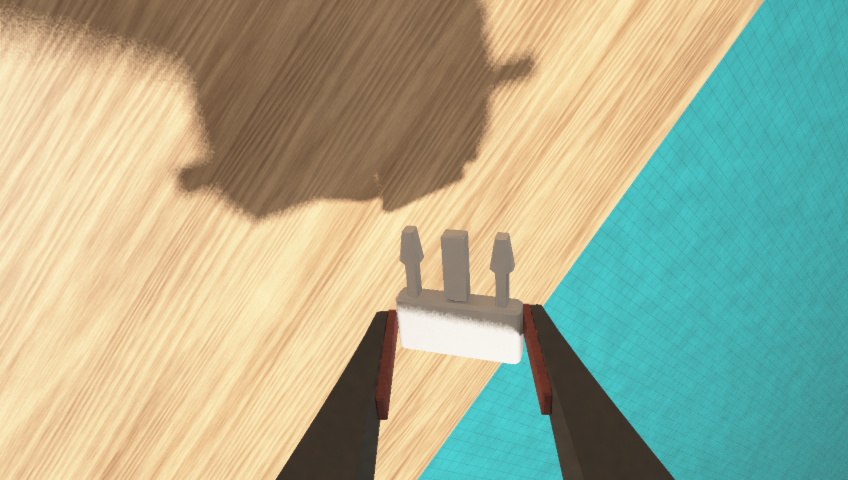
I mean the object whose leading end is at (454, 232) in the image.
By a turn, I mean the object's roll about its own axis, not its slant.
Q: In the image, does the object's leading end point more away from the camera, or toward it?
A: Toward

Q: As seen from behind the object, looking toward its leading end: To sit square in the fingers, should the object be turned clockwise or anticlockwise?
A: Clockwise
